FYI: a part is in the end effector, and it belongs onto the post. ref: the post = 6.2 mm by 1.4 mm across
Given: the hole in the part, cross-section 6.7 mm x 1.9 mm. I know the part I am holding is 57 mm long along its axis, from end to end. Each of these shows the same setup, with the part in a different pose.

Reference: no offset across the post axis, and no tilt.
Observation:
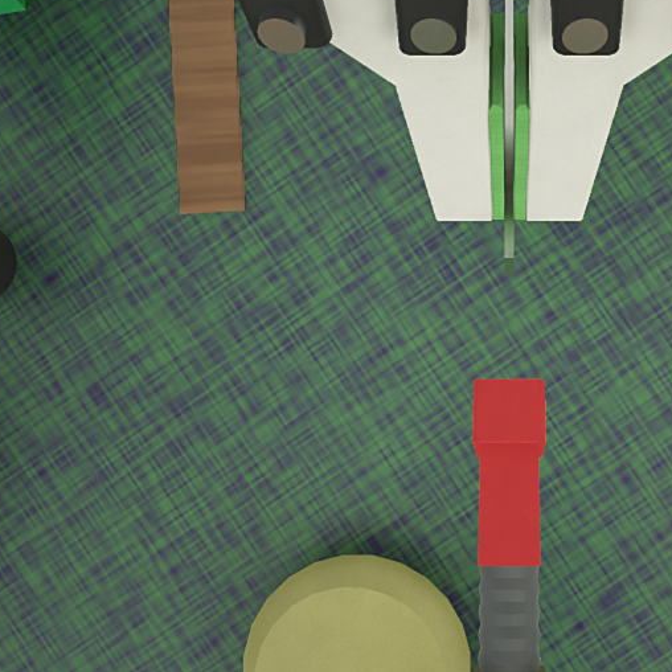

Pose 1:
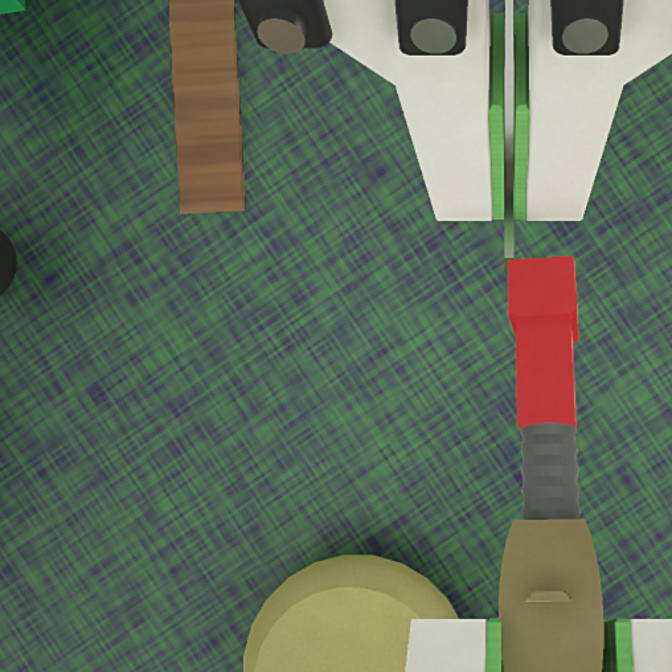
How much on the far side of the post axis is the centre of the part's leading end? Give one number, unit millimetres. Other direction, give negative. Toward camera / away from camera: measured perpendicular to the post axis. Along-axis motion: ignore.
0

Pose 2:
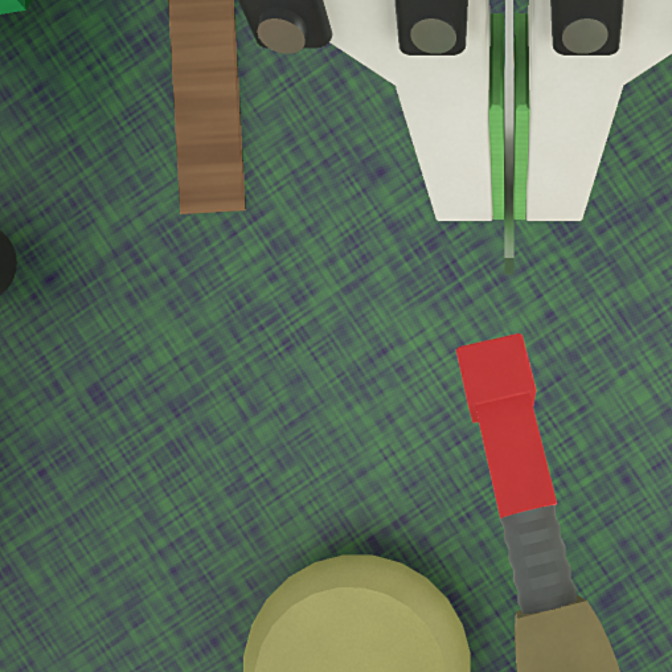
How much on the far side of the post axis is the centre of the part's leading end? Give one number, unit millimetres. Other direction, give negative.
2

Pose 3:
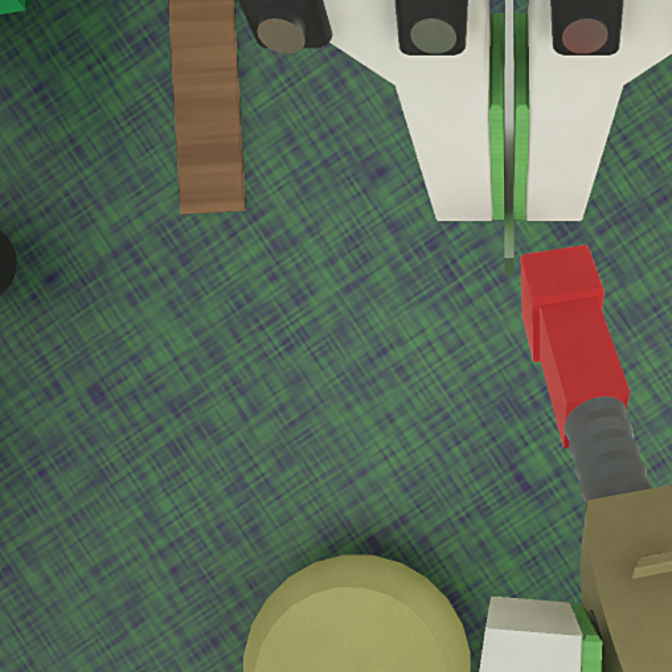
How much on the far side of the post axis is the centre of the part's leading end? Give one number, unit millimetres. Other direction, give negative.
-4

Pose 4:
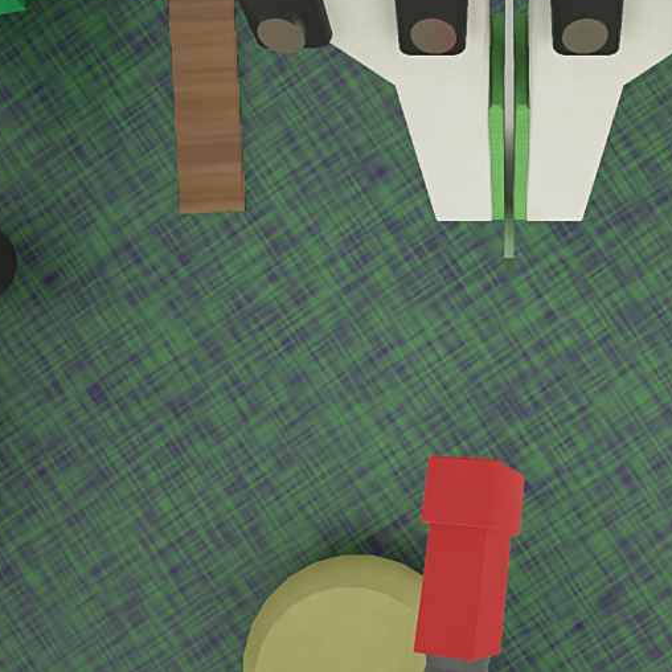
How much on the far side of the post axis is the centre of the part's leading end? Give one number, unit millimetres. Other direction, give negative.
1

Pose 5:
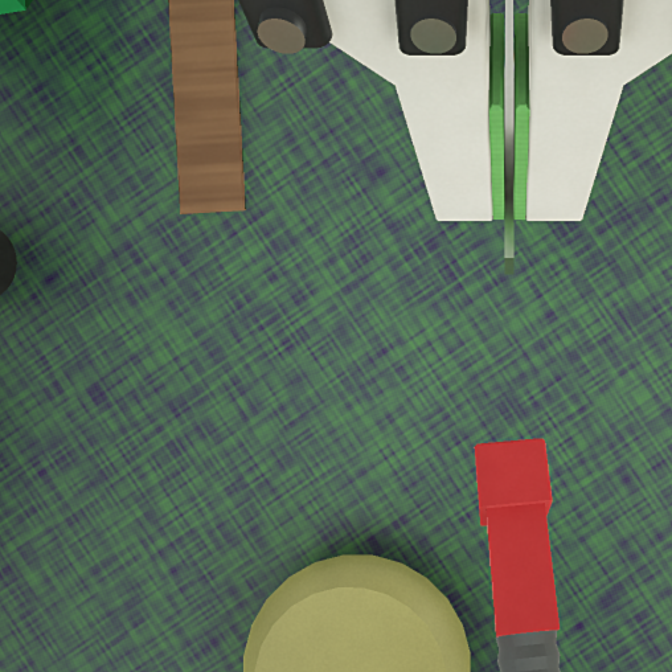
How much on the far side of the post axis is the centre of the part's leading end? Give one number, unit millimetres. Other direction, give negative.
3

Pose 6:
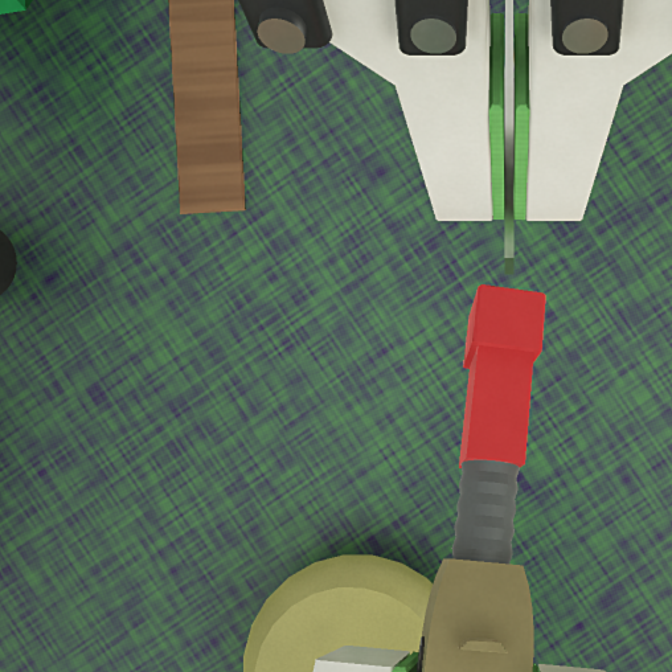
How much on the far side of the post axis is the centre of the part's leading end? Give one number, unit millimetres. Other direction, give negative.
-1

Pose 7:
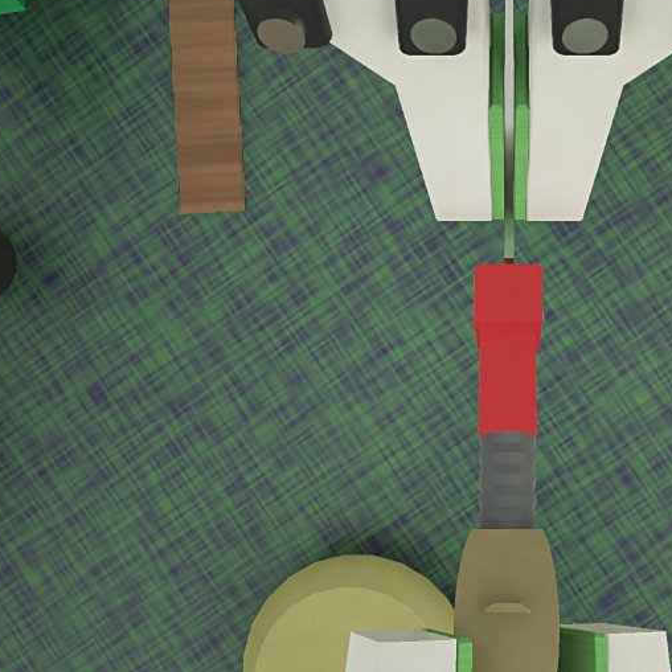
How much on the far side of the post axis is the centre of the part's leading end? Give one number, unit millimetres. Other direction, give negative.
0
